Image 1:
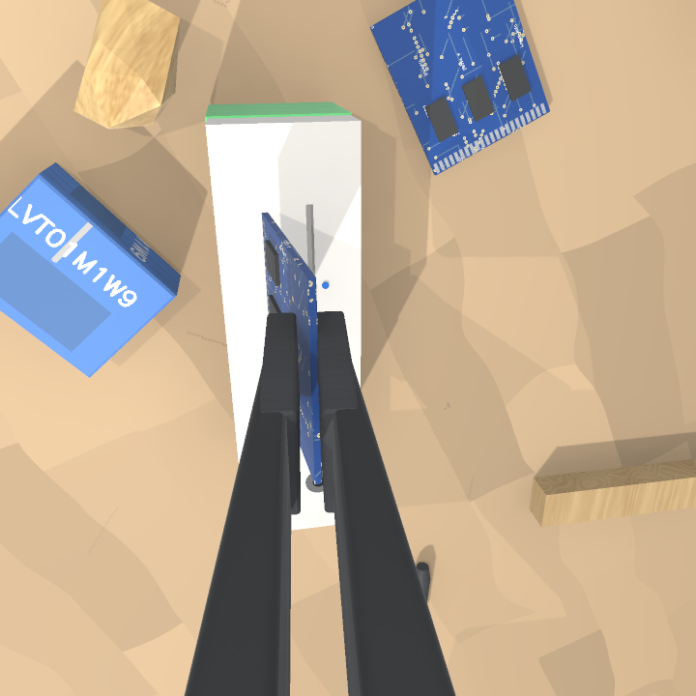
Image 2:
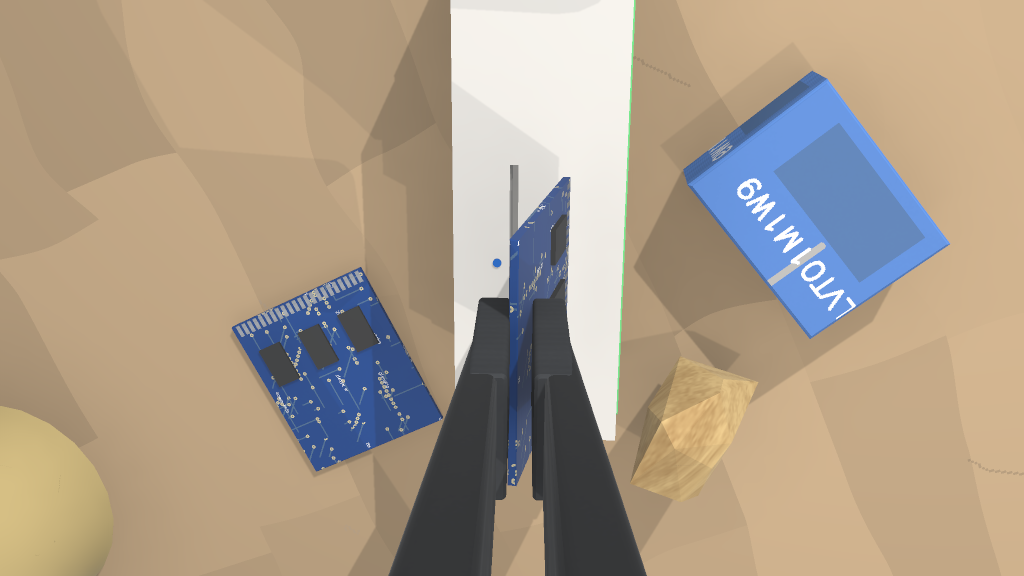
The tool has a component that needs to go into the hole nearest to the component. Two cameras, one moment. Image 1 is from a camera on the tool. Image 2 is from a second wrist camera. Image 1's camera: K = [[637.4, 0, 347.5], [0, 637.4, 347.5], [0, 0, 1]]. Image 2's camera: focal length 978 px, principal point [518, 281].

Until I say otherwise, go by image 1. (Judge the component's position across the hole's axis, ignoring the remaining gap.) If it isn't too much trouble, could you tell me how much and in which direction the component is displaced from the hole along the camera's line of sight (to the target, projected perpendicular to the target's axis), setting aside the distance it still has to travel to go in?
3.0 mm toward the camera
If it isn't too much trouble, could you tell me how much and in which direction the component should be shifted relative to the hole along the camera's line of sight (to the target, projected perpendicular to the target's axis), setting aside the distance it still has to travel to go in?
3.0 mm away from the camera
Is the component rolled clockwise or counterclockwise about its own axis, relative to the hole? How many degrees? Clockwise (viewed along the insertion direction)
0°
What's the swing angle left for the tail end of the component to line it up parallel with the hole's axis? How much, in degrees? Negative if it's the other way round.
6
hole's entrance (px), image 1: [312, 286]
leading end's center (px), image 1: [269, 297]
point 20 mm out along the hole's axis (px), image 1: [321, 312]
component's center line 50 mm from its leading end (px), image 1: [312, 382]
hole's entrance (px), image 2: [513, 263]
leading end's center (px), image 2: [564, 277]
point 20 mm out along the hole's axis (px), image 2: [503, 290]
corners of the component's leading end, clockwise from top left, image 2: [563, 178], [570, 178], [565, 371], [558, 370]
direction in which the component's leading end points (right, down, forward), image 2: [0.21, -0.30, 0.93]
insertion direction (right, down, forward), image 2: [0.10, -0.30, 0.95]
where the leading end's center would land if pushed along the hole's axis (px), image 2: [566, 267]
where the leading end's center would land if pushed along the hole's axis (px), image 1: [268, 287]
